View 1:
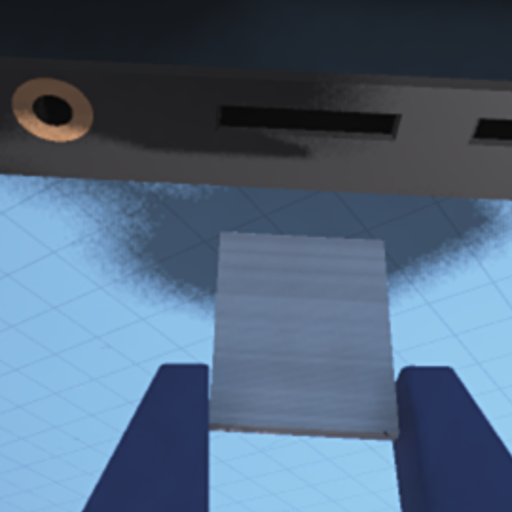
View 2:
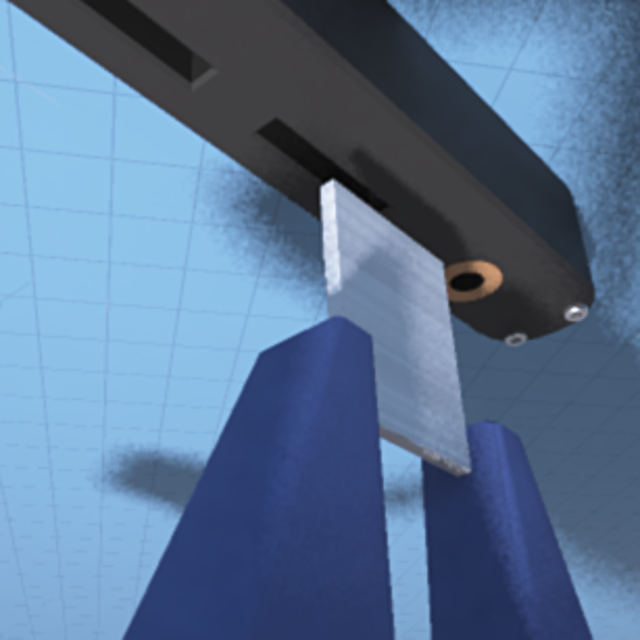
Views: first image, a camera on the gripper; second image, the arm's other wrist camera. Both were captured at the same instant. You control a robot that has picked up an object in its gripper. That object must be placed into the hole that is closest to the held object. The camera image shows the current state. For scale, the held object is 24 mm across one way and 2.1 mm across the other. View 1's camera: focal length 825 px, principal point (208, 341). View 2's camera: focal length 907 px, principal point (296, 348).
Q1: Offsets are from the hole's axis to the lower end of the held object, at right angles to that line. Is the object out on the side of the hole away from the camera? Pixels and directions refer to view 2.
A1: No

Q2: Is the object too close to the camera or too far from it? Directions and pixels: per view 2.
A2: Too close

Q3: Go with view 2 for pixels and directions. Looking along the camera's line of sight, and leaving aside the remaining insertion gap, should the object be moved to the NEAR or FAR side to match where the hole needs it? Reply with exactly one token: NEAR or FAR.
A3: FAR

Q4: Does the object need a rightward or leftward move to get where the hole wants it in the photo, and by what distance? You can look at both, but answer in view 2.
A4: Leftward, 7.5 mm

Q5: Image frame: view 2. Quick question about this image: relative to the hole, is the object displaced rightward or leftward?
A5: It's displaced rightward.
